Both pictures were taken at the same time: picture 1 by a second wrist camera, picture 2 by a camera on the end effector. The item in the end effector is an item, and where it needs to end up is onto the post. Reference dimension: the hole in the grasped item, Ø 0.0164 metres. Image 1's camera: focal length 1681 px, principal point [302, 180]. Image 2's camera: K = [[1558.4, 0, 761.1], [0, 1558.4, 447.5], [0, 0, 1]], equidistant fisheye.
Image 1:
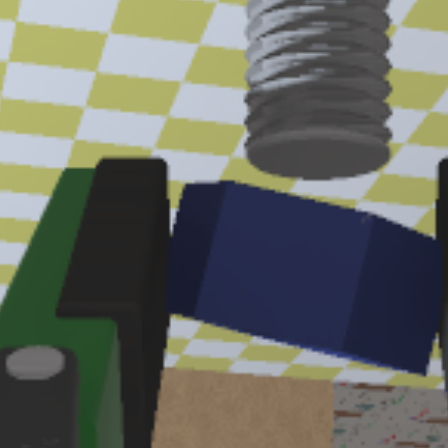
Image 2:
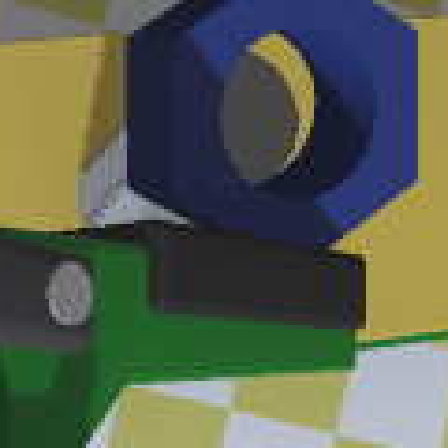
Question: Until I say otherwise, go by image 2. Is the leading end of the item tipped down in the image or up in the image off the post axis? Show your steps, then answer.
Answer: Leading end at [242, 105]
10 mm back along its center line: [284, 111]
If it were straight, that would be at [269, 84]
The difference has a component of 24.1 px down in the image
At about 10.2 px/mm, that's 24.1 / 10.2 = 2.4 mm
Its tail end leans asin(2.4 / 10) = 14° that way, so its leading end points up in the image
Answer: up

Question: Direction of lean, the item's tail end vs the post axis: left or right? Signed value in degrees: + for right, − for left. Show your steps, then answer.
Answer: Leading end at [242, 105]
10 mm back along its center line: [284, 111]
If it were straight, that would be at [269, 84]
The difference has a component of 17.3 px right
At about 9.99 px/mm, that's 17.3 / 9.99 = 1.7 mm
Its tail end leans asin(1.7 / 10) = 10° that way, so its leading end points left
Answer: 10
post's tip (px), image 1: [318, 160]
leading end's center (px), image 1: [318, 214]
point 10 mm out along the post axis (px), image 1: [318, 252]
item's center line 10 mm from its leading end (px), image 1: [295, 307]
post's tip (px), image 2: [230, 117]
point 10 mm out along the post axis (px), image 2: [255, 97]
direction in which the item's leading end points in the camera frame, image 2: [-0.67, -0.23, 0.70]
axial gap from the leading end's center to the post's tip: 5.9 mm
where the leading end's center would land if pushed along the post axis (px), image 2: [228, 117]
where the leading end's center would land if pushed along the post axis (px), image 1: [318, 159]

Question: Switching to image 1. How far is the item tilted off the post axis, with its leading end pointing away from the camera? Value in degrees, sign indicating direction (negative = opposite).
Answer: -10

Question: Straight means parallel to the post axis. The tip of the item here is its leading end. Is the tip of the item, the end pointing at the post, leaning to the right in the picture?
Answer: Yes

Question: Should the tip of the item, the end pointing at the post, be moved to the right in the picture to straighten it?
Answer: No
